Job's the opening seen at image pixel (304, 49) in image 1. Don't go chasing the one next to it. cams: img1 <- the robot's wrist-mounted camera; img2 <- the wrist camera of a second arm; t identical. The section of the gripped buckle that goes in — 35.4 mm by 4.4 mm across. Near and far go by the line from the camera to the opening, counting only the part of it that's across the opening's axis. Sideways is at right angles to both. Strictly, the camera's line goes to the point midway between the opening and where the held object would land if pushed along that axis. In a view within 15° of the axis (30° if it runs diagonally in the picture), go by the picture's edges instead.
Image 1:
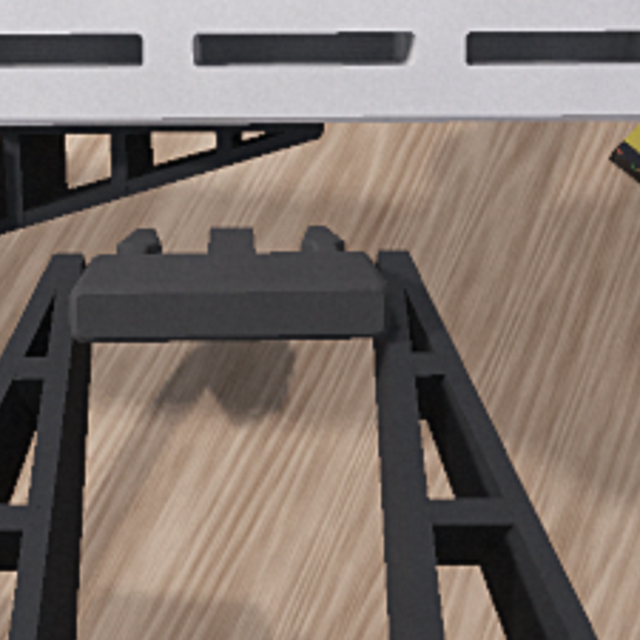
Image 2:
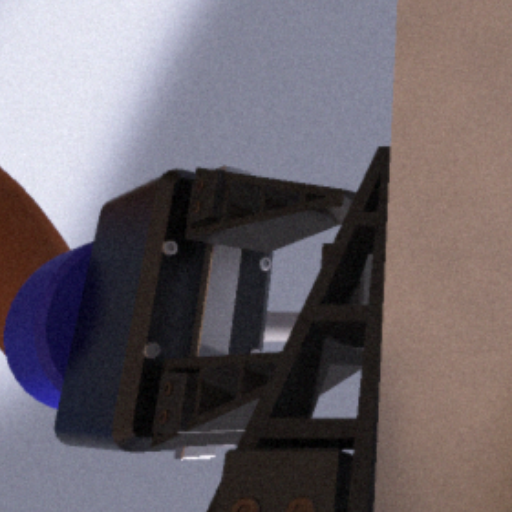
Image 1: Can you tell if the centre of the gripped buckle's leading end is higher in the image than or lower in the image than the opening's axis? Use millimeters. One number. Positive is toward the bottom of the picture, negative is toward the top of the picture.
30.8

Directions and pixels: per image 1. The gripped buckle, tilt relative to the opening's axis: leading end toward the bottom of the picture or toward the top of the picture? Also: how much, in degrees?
Down, 1°

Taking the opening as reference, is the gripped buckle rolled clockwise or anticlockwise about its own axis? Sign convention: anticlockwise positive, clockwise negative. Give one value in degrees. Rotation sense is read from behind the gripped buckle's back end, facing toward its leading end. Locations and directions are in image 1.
0

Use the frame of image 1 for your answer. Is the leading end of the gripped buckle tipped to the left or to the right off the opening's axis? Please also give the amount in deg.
Left, 1°

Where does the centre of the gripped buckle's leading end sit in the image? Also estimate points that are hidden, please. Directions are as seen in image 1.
[231, 240]

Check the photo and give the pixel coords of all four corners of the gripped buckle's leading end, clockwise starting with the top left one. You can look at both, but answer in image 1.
[134, 228], [327, 225], [327, 252], [135, 254]

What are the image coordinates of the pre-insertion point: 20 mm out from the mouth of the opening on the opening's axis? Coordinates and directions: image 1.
[312, 53]

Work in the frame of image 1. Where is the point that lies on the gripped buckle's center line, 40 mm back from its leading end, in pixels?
[231, 304]

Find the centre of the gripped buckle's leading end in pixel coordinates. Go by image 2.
[330, 257]

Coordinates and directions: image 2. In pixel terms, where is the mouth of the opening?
[458, 203]

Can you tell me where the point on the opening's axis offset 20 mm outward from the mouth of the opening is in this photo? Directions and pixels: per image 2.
[460, 224]

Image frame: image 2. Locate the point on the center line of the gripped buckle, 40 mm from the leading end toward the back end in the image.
[359, 282]

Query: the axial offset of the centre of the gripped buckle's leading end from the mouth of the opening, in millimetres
3.1 mm

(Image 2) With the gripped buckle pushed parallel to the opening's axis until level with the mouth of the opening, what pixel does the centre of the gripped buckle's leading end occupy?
[327, 254]

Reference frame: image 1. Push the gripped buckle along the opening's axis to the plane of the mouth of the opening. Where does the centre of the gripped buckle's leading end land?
[232, 236]
